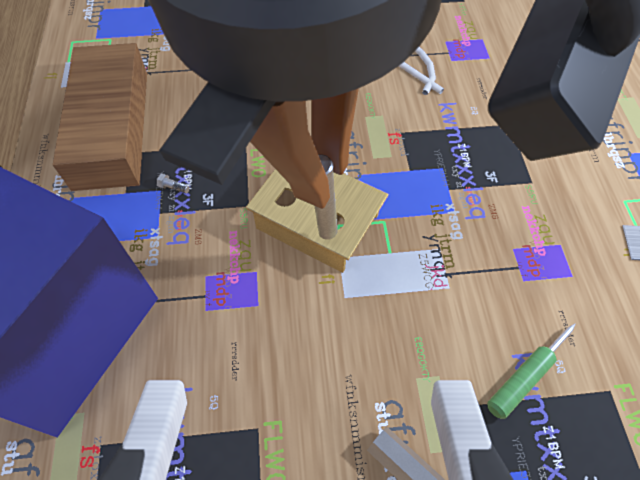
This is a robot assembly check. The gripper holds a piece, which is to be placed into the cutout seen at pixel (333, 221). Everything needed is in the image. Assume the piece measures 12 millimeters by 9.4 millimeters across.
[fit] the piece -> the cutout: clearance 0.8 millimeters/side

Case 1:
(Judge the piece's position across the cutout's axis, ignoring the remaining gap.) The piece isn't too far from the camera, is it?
No, it isn't.
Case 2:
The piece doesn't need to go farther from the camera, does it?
Yes, it does.
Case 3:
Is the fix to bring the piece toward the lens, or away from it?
Away from the lens, 14.4 mm.
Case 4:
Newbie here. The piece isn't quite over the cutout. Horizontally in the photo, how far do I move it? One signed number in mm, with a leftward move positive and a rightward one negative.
-3.6 mm
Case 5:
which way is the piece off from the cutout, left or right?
left
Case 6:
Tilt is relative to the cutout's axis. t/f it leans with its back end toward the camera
true
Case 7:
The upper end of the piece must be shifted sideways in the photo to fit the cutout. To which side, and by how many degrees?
Right, 4°
